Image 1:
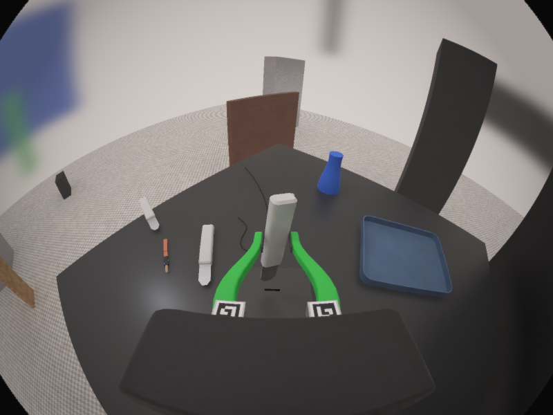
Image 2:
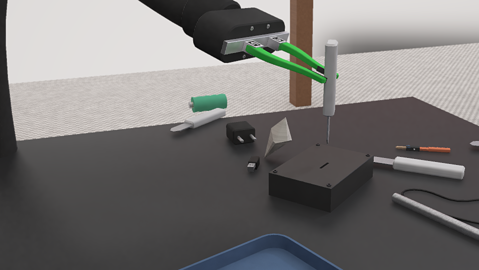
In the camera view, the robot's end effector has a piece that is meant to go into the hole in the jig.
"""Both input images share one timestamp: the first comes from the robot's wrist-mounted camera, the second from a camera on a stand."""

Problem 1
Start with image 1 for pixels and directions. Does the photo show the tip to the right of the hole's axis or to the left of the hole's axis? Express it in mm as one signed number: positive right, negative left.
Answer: -6.9
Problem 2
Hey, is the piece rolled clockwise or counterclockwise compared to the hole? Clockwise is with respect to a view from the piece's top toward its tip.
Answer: Counterclockwise
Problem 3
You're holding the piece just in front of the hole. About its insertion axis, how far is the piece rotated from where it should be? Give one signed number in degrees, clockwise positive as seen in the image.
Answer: -22°
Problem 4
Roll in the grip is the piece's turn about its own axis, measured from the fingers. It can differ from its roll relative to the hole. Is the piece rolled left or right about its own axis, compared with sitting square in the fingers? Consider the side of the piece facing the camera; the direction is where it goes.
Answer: Right
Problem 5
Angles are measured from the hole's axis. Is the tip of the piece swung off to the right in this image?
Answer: No.
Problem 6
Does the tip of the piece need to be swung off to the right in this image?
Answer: Yes.
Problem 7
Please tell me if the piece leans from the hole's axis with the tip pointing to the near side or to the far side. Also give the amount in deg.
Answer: Near side, 3 deg
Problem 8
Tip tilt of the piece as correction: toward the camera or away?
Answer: As correction, the tip should be tilted 3° away from the camera.
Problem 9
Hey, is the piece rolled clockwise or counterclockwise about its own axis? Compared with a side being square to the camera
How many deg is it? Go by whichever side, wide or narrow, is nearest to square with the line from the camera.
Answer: Counterclockwise, 31 deg
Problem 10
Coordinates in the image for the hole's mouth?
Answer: [272, 289]
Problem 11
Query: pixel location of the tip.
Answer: [267, 280]
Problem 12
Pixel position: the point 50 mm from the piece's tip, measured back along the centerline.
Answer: [272, 254]
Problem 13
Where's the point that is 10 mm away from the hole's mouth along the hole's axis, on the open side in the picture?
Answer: [272, 286]
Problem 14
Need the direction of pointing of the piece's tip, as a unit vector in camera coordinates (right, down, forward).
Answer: [-0.14, 0.78, 0.60]
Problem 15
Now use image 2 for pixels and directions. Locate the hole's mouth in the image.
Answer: [324, 165]
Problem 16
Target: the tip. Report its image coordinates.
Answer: [327, 142]
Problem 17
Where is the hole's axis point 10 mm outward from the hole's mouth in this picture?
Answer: [324, 157]
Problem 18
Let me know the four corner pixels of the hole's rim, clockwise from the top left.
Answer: [319, 168], [327, 162], [329, 163], [321, 168]
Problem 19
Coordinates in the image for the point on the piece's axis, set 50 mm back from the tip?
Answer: [329, 102]
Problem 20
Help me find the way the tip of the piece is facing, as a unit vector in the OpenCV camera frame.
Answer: [0.03, 0.91, 0.42]
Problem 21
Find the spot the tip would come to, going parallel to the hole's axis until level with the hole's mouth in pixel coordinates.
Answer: [326, 163]
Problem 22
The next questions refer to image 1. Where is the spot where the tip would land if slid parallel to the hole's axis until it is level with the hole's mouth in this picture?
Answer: [266, 289]
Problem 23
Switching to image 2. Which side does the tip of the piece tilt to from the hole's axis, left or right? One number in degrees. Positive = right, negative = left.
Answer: 0
